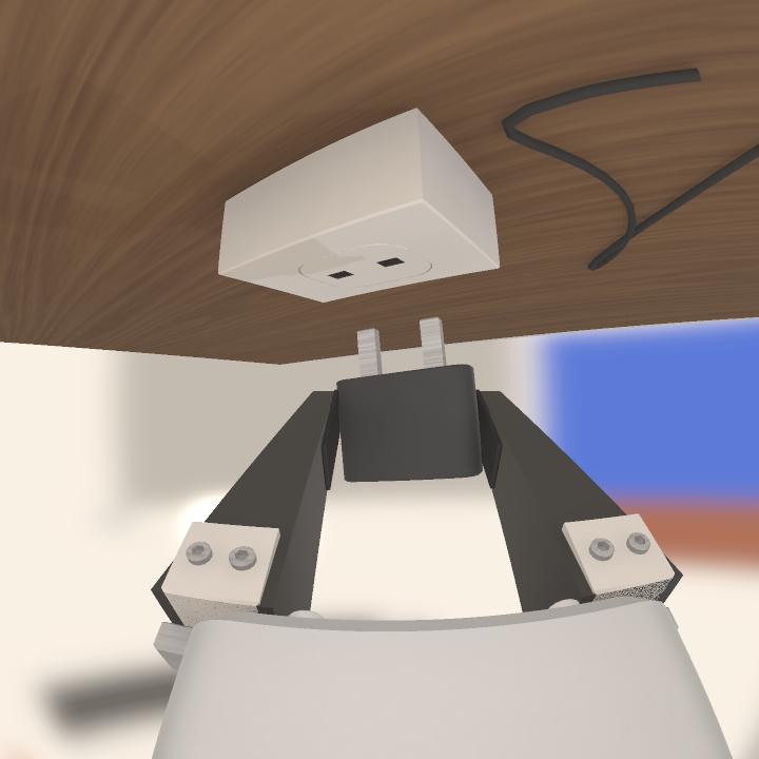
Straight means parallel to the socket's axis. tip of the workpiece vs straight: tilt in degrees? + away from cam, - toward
+2°
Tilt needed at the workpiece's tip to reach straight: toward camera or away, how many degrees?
Toward, 2°
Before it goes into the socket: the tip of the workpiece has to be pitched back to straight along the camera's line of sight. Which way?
Toward the lens
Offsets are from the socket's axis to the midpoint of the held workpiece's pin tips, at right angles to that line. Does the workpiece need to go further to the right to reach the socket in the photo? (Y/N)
N
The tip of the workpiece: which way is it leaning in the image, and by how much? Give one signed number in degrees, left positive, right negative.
4°
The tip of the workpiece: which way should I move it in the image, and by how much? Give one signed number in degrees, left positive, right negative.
-4°
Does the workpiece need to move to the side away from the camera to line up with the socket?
Yes
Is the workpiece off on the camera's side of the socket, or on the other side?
the camera's side
